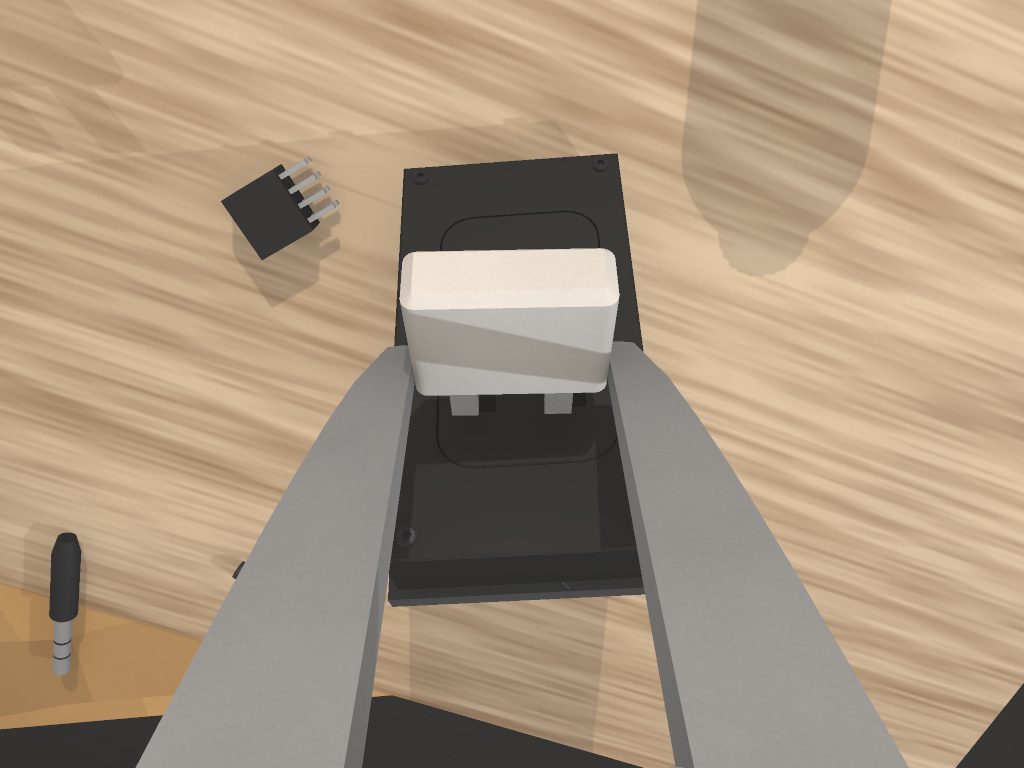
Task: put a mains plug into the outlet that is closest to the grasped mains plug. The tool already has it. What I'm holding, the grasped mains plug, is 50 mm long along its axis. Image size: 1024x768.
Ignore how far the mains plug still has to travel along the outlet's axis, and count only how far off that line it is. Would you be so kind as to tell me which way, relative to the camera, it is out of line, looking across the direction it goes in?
Toward the camera
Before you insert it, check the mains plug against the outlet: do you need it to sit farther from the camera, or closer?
Farther
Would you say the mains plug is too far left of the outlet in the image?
Yes
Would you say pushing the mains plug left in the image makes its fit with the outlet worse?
Yes
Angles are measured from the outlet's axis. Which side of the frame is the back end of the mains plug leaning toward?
Right
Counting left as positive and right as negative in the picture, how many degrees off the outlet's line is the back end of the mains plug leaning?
-3.7°
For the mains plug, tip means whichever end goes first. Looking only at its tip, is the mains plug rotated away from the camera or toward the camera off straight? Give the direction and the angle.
Toward the camera, 1.9°
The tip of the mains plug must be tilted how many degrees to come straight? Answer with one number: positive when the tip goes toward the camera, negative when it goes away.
-1.9°
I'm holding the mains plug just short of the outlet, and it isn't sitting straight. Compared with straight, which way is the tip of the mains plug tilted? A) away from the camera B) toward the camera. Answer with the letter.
B
